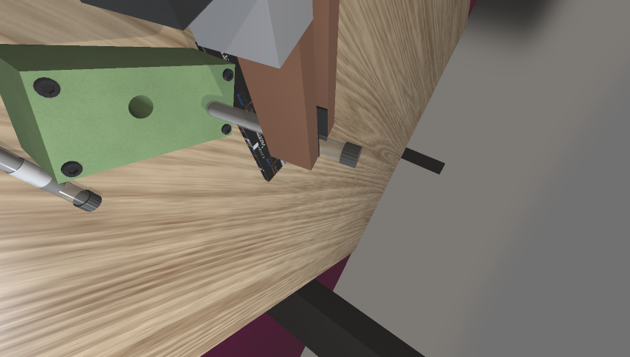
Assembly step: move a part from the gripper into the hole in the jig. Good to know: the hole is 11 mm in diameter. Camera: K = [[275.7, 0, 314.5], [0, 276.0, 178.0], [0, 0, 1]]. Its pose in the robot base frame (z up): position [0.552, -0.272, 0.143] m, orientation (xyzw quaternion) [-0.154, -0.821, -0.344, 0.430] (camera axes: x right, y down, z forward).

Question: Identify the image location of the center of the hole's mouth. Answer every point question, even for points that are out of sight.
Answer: x=141, y=107

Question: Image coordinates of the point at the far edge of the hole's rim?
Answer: x=151, y=112

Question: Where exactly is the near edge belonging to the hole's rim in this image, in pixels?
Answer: x=129, y=101

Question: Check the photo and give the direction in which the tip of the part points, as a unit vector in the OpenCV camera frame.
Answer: [-0.92, -0.34, 0.21]

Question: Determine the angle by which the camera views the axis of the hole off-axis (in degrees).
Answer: 33°

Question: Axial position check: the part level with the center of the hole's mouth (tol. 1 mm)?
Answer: No

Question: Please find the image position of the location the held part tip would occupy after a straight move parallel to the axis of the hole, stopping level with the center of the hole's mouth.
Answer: x=195, y=100

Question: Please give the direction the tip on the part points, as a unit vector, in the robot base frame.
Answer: [0.23, -0.06, -0.97]

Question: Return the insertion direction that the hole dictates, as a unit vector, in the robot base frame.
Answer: [0.00, 0.00, -1.00]

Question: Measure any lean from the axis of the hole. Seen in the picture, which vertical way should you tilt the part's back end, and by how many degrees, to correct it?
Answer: Down, 8°

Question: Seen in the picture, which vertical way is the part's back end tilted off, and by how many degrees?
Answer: Up, 8°

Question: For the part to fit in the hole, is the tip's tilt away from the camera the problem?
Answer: No

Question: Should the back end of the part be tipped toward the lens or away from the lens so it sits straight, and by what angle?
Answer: Toward the lens, 11°

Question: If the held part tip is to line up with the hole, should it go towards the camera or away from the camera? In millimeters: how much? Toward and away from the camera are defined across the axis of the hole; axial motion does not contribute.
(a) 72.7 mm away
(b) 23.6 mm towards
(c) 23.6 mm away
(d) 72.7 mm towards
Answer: b

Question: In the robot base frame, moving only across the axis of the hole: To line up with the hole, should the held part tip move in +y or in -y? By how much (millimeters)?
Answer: -y, 8.0 mm

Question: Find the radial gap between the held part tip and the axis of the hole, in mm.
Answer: 28.3 mm
